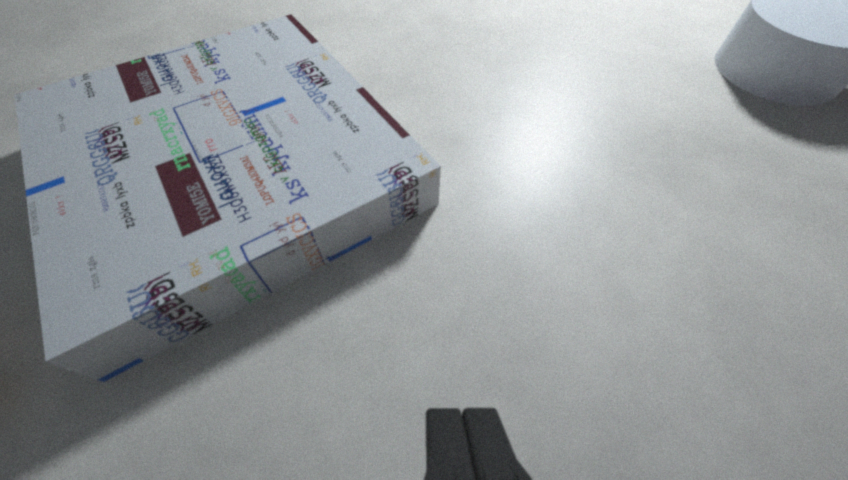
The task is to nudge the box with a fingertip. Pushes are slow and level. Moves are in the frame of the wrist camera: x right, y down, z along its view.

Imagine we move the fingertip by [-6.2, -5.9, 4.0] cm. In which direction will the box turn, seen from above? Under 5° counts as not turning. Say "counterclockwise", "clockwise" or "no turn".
no turn
